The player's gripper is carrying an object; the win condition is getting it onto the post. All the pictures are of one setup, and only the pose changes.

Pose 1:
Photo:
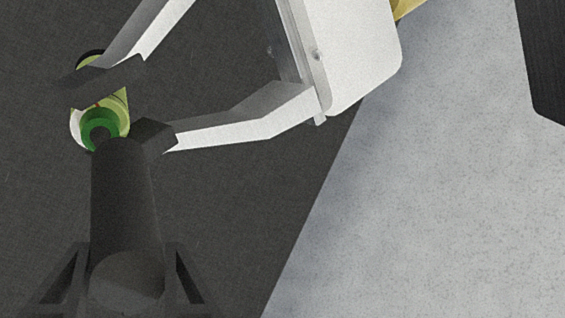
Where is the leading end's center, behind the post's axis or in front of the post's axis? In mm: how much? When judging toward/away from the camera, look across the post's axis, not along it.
Behind, 2 mm
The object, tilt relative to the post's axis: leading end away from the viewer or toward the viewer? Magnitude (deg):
Toward, 1°
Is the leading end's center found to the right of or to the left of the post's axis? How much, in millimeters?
Right, 6 mm
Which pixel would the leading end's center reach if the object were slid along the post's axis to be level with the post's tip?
[118, 148]
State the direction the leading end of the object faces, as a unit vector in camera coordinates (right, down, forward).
[-0.12, -0.40, 0.91]

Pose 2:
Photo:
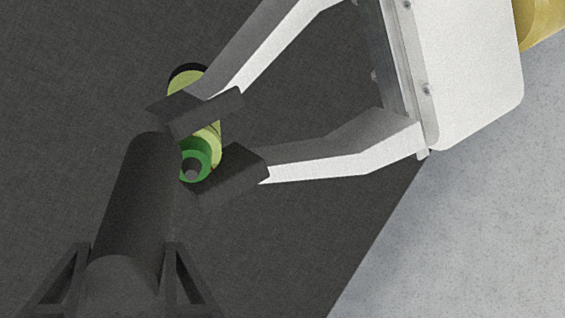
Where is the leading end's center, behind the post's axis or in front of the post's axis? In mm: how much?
In front, 8 mm
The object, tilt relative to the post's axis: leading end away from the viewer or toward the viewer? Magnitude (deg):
0°
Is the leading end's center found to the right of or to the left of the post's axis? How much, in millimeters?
Left, 12 mm
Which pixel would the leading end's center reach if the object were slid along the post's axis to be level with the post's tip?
[155, 150]
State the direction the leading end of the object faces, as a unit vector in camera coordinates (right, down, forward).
[0.12, -0.45, 0.88]

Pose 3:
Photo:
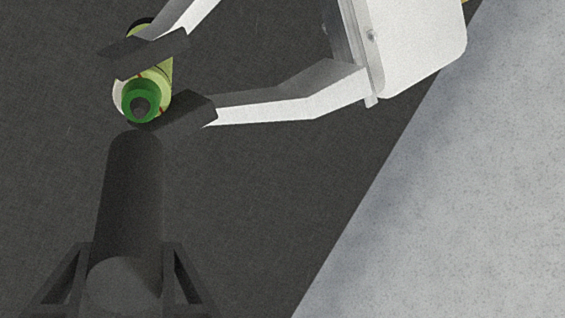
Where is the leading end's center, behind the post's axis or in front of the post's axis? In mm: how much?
Behind, 5 mm
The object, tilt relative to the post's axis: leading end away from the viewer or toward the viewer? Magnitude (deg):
0°
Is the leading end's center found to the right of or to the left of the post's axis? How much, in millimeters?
Right, 1 mm
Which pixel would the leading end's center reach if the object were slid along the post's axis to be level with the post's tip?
[140, 128]
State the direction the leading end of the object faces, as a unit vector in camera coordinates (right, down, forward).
[0.00, -0.47, 0.88]

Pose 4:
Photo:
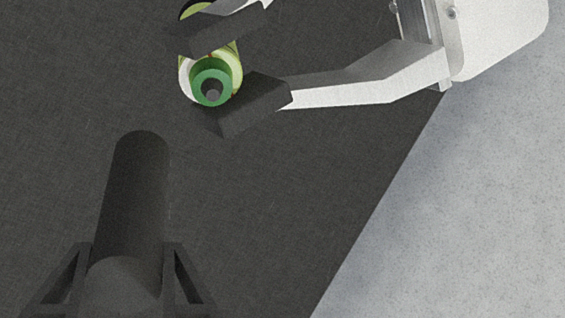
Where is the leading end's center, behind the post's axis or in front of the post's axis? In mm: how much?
Behind, 18 mm
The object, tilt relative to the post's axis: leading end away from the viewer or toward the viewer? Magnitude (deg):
0°
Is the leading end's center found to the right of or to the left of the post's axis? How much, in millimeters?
Left, 22 mm
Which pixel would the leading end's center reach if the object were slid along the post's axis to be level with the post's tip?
[143, 147]
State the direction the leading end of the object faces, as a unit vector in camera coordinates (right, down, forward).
[0.04, -0.46, 0.89]

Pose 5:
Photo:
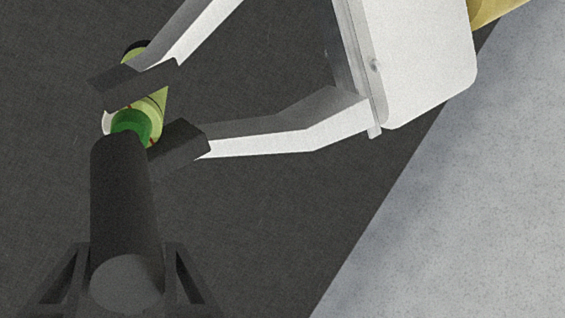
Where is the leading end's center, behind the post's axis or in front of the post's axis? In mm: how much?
Behind, 1 mm
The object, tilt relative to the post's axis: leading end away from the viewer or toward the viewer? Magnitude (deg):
Away, 4°
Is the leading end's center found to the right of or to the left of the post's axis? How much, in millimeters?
Left, 2 mm
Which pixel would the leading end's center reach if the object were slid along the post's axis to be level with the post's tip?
[120, 147]
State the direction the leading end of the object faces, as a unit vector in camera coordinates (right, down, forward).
[-0.12, -0.44, 0.89]

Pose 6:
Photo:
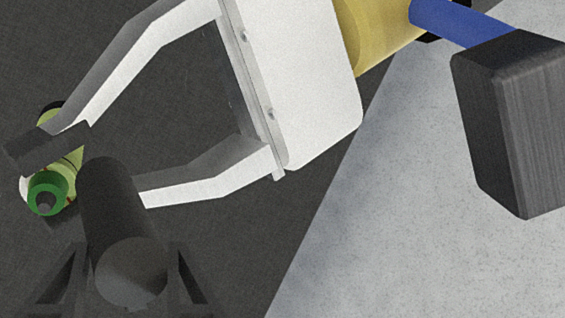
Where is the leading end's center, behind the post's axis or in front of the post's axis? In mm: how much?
In front, 16 mm
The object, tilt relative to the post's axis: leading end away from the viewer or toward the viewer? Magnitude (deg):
Away, 10°
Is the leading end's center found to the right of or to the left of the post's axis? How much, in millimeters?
Right, 17 mm
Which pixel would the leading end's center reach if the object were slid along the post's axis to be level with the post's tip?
[103, 172]
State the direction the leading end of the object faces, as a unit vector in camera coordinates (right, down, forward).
[-0.23, -0.24, 0.94]

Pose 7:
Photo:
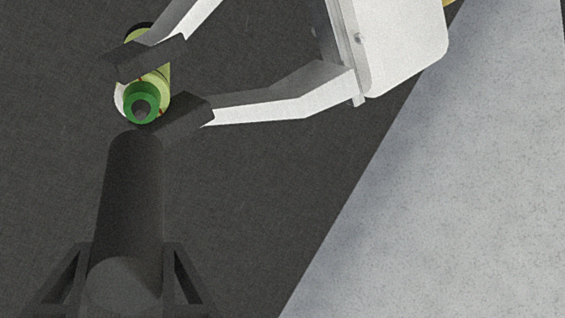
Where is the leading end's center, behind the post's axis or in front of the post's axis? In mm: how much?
0 mm
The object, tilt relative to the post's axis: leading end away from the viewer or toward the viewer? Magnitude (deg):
0°
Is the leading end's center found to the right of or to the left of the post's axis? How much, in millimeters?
0 mm
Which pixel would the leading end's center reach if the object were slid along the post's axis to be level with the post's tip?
[140, 115]
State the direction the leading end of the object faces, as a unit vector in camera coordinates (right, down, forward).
[0.00, -0.47, 0.88]

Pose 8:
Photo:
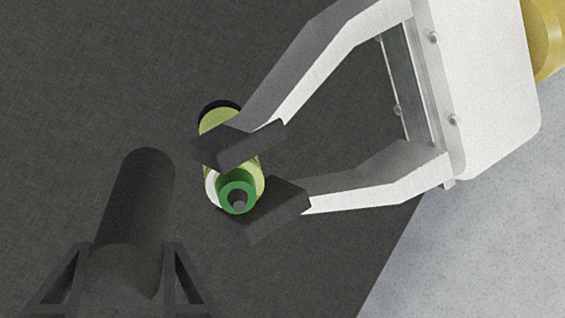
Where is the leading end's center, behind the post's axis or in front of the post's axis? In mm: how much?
In front, 16 mm
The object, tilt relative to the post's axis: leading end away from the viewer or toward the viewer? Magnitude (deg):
Away, 4°
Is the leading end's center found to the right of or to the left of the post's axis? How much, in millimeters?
Left, 28 mm
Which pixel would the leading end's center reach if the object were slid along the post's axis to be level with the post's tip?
[148, 169]
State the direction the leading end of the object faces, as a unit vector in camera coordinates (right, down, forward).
[0.07, -0.32, 0.95]
